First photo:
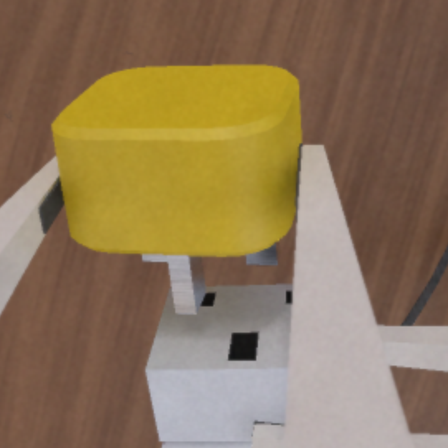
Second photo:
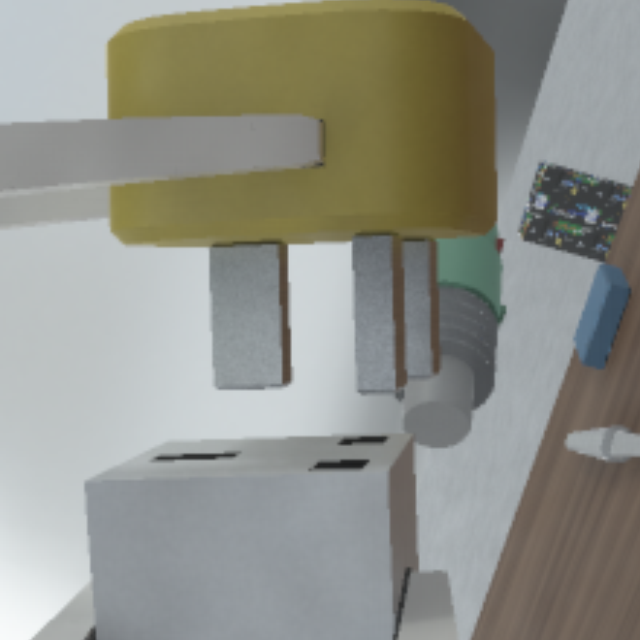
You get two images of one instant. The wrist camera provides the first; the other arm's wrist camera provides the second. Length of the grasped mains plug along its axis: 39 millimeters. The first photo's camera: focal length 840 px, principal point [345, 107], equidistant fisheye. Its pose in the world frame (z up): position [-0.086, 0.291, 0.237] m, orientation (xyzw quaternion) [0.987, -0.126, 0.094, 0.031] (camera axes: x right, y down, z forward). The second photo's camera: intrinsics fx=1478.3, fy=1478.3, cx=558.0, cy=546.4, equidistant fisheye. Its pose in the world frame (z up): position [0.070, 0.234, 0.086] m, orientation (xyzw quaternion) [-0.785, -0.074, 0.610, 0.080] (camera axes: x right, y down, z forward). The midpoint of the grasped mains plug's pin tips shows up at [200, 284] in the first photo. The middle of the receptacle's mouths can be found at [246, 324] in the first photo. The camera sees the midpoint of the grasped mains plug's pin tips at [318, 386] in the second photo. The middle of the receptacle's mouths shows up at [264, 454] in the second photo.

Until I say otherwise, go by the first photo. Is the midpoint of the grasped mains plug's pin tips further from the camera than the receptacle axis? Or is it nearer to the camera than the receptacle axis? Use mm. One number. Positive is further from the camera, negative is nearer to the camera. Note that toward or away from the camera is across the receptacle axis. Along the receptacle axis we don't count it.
6.2
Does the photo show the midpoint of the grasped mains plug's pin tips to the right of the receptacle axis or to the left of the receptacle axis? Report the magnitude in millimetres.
8.0 mm left
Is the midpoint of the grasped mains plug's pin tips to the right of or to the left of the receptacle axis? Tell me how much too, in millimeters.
8.0 mm left
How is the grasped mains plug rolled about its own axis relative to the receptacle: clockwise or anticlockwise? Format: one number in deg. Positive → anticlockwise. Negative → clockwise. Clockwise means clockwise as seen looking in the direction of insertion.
-6
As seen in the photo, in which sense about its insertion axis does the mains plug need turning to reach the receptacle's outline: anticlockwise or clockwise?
anticlockwise
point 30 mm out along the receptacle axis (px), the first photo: [232, 183]
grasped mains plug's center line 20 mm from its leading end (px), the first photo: [189, 191]
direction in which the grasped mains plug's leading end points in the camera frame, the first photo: [0.03, 0.95, 0.32]
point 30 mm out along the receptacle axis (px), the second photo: [254, 169]
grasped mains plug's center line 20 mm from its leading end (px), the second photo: [312, 206]
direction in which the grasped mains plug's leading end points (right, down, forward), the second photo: [0.02, 0.98, 0.18]
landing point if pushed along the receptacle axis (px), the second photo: [320, 443]
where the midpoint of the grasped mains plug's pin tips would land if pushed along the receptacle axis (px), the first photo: [204, 311]
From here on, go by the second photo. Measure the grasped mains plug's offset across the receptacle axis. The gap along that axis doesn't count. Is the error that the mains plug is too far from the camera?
Yes
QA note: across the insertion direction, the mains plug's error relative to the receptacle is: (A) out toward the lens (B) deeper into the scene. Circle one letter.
B
